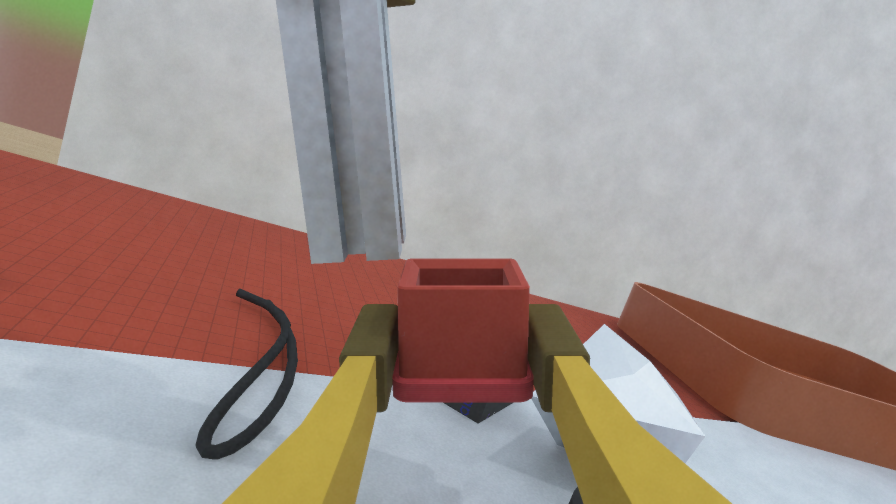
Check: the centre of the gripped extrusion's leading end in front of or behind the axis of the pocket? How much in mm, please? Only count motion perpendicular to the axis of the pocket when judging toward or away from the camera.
3.9 mm behind

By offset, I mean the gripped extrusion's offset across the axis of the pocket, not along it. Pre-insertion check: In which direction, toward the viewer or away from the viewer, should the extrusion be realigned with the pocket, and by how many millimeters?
Toward the viewer, 3.9 mm

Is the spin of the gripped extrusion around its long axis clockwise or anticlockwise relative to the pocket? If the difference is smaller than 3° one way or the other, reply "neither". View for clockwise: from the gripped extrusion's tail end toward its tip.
neither

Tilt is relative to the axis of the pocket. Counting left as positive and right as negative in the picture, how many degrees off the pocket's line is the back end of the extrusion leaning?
4°

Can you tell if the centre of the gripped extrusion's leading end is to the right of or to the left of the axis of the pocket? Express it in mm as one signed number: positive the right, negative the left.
-24.1

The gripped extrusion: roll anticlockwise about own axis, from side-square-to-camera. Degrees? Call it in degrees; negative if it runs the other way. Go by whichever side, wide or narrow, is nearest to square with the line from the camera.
-10

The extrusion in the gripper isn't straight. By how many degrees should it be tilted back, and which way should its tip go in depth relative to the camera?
5°, tip toward the camera

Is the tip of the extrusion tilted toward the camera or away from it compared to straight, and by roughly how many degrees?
Away from the camera, 5°
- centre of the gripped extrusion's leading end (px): x=361, y=248
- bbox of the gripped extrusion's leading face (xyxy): [311, 235, 406, 263]
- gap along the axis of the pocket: 5.1 mm
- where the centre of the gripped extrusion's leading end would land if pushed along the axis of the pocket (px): x=362, y=269
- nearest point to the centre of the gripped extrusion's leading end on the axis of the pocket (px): x=462, y=250
